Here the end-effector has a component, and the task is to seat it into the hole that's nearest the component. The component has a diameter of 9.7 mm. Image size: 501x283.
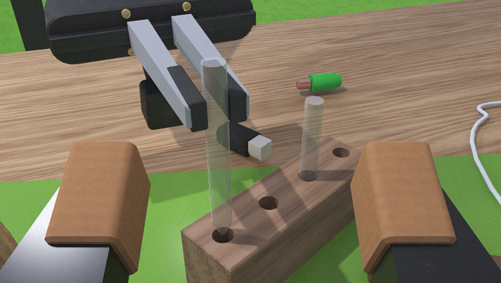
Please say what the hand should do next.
It's lined up and straight, so guide it straight in.
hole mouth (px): (223, 234)
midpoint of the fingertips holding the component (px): (219, 113)
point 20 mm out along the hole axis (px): (221, 203)
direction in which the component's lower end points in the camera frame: [0.00, 0.83, 0.55]
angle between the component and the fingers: 90°
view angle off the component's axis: 45°
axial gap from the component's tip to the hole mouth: 1.3 mm
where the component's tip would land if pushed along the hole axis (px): (222, 235)
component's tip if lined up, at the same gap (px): (222, 233)
